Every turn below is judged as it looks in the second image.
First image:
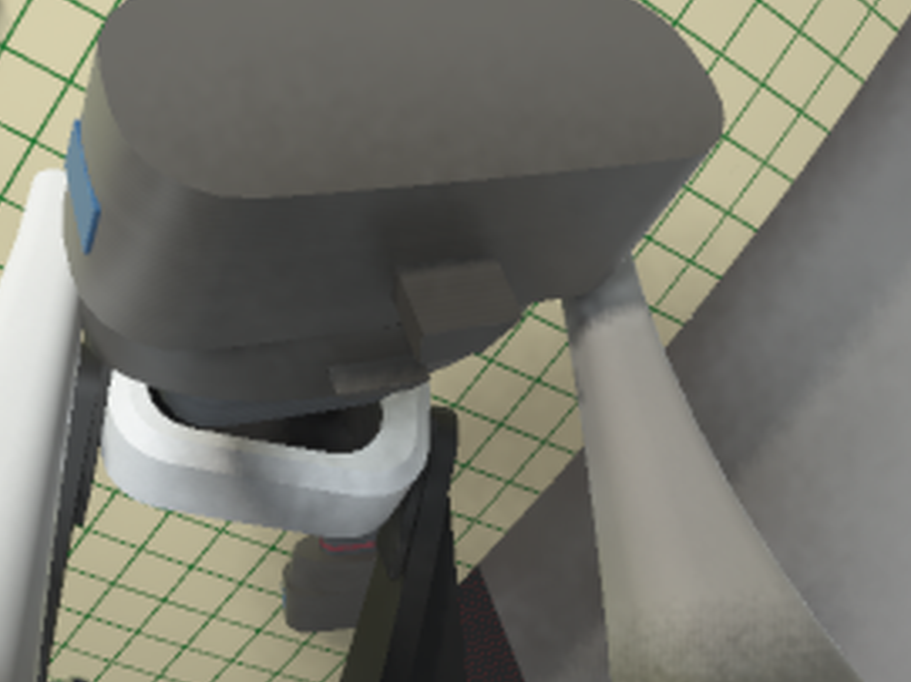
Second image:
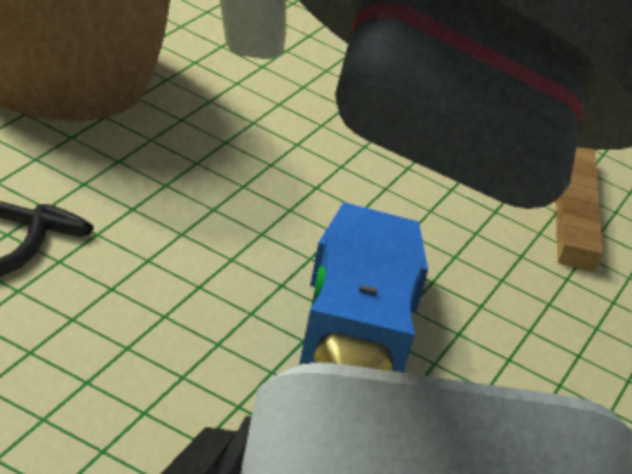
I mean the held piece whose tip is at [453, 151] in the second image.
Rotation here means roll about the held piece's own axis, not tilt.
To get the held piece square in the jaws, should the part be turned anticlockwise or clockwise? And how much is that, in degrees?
Anticlockwise, 18°
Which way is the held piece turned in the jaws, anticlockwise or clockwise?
Clockwise
